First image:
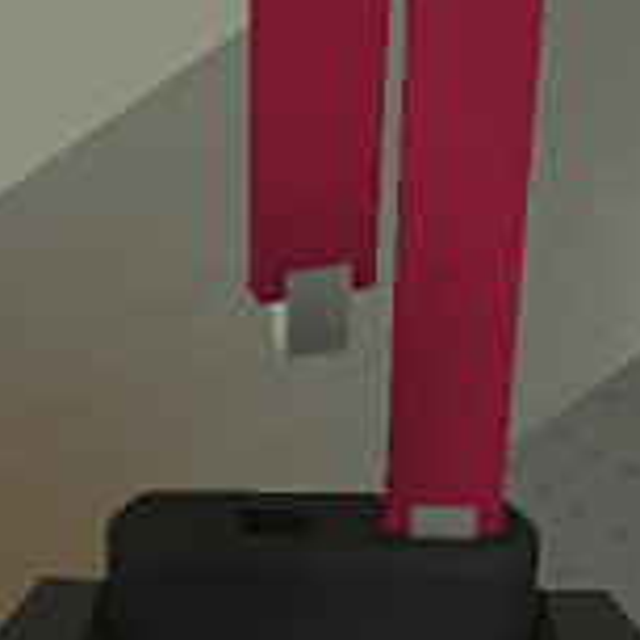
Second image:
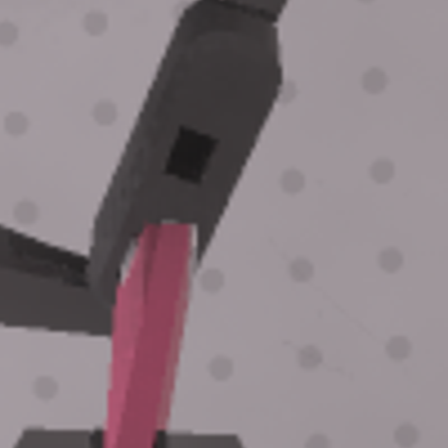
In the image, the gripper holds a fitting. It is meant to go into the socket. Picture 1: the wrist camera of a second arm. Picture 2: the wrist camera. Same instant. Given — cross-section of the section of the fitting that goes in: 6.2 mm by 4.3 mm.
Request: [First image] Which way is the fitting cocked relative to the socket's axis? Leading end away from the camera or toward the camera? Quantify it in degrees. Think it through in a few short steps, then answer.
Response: Leading end at [309, 344]
30 mm back along its center line: [318, 36]
If it were straight, that would be at [314, 28]
The difference has a component of 6.7 px toward the camera
At about 3.07 px/mm, that's 6.7 / 3.07 = 2.2 mm
Its back end leans asin(2.2 / 30) = 4° that way, so its leading end points away from the camera
Final answer: Away, 4°

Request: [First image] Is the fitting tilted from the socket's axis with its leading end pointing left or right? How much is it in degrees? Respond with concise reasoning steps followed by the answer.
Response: Leading end at [309, 344]
30 mm back along its center line: [318, 36]
If it were straight, that would be at [314, 28]
The difference has a component of 3.7 px right
At about 11.57 px/mm, that's 3.7 / 11.57 = 0.3 mm
Its back end leans asin(0.3 / 30) = 1° that way, so its leading end points left
Final answer: Left, 1°

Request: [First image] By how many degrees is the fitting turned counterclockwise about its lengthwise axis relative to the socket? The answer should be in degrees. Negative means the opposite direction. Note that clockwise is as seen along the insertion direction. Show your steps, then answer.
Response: Across its leading end, its midline runs from [278, 349] to [340, 340]
Matched to the socket, that would run from [277, 344] to [342, 345]
So it's rolled about 20° counterclockwise
Final answer: 20
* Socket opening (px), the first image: [274, 520]
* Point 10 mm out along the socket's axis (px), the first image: [274, 433]
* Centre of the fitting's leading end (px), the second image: [178, 244]
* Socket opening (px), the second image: [190, 156]
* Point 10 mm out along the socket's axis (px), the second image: [189, 189]
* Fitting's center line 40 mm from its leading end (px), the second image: [148, 409]
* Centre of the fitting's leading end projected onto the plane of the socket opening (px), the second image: [180, 177]
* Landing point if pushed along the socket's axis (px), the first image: [306, 521]

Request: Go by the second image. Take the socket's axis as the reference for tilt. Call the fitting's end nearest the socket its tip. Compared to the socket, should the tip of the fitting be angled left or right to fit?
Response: Left.

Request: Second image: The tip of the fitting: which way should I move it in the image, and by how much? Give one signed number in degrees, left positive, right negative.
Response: 4°
